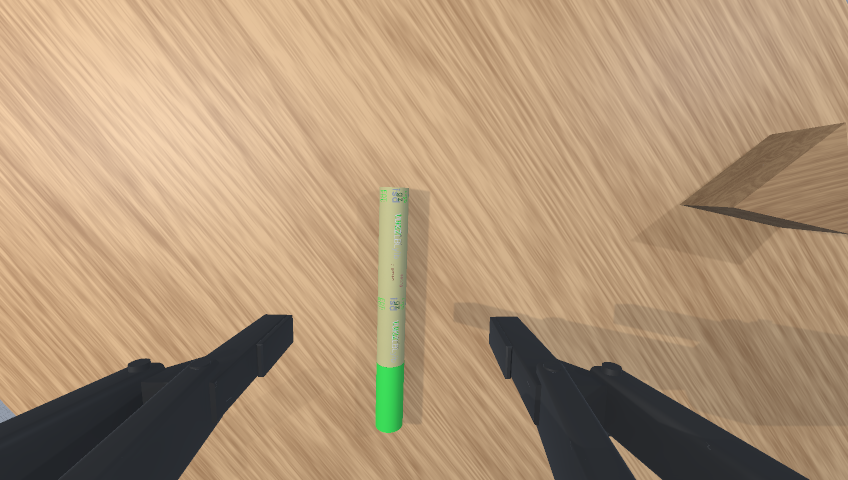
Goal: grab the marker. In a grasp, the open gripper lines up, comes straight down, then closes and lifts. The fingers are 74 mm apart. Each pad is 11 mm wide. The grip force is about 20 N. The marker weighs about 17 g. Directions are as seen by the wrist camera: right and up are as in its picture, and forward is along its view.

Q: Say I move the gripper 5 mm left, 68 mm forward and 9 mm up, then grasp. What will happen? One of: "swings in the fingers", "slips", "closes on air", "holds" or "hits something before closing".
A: holds
